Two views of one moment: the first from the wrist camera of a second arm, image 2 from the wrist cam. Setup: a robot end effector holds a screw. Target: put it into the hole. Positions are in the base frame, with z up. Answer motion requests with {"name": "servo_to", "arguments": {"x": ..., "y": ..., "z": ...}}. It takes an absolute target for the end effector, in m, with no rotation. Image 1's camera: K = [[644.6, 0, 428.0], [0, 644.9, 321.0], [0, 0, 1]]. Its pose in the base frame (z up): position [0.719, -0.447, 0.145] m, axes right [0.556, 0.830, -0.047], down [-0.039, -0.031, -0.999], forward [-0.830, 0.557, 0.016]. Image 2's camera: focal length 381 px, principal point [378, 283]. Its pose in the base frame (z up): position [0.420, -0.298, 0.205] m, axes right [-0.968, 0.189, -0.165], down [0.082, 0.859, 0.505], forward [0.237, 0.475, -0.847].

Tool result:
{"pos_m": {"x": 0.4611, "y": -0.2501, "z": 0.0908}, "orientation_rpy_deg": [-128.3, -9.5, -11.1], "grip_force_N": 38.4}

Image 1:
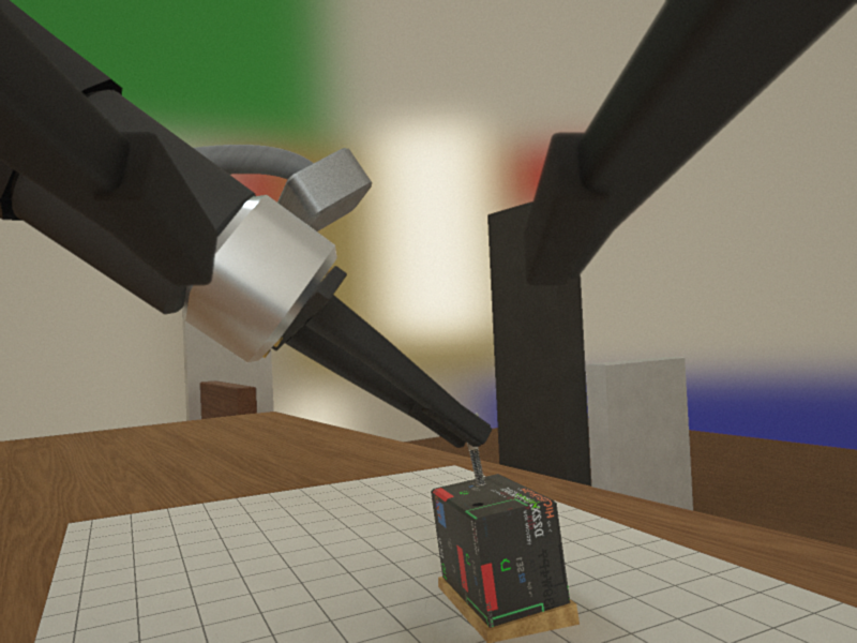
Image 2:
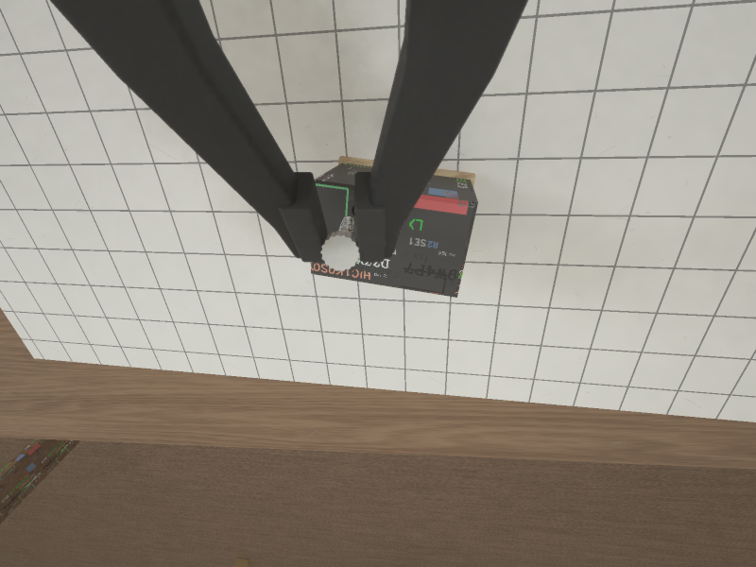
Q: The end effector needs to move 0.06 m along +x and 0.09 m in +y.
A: {"name": "servo_to", "arguments": {"x": 0.5211, "y": -0.1601, "z": 0.0908}}
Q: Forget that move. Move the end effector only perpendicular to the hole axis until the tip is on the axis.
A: {"name": "servo_to", "arguments": {"x": 0.4585, "y": -0.2517, "z": 0.0906}}
